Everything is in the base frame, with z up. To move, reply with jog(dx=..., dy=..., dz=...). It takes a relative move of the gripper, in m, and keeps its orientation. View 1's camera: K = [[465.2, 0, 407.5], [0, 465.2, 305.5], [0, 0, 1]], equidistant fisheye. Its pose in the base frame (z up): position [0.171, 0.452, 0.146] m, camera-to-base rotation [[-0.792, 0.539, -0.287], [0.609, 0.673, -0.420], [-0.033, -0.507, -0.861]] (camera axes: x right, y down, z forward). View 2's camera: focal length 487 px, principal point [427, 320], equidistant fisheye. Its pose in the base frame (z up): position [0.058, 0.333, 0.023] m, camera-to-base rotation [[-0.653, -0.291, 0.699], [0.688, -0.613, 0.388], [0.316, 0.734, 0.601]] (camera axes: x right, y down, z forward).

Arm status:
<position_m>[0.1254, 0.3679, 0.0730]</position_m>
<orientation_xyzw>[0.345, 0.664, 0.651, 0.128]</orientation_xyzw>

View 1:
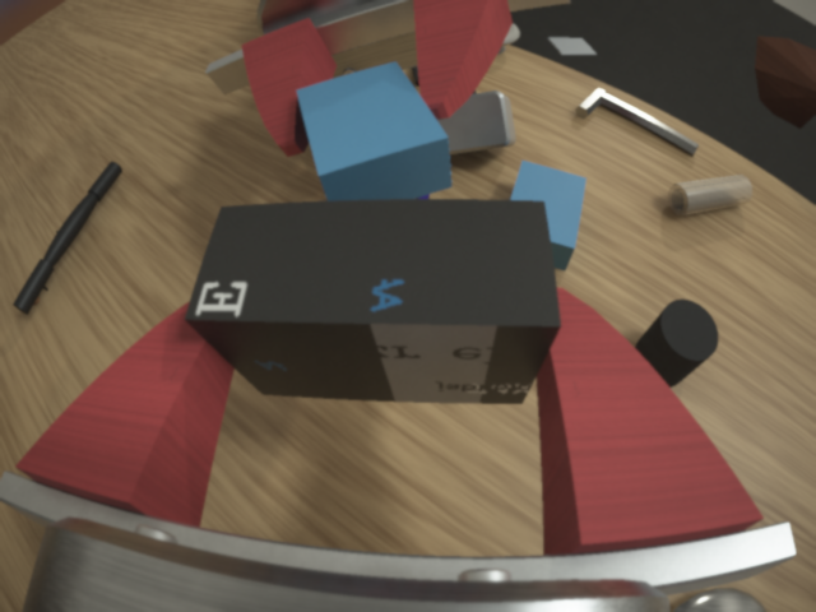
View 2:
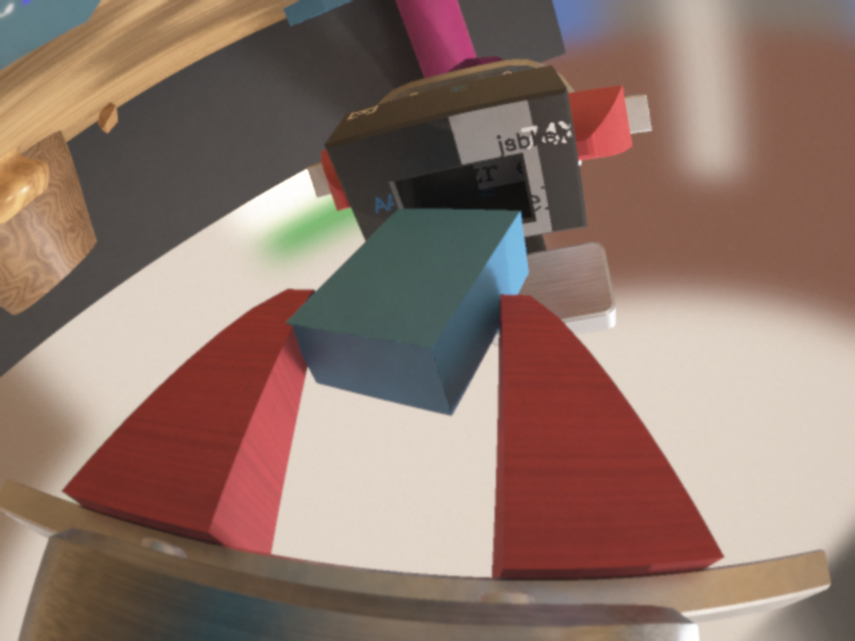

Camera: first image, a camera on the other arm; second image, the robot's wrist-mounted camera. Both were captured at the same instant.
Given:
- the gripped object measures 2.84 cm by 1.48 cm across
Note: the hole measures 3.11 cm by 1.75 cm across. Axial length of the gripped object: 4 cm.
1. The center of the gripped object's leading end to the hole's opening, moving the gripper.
jog(dx=0.0113, dy=0.0132, dz=-0.0006)
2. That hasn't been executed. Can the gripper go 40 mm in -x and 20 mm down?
jog(dx=-0.0400, dy=0.0000, dz=-0.0200)
